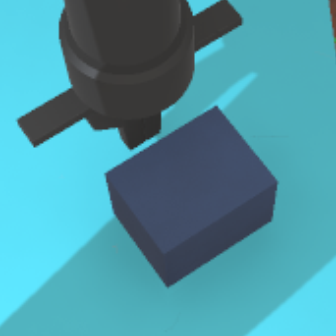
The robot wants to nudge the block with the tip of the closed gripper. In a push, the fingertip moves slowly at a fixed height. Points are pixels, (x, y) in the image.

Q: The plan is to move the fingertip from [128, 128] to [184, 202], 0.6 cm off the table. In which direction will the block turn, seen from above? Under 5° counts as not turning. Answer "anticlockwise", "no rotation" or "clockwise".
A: no rotation
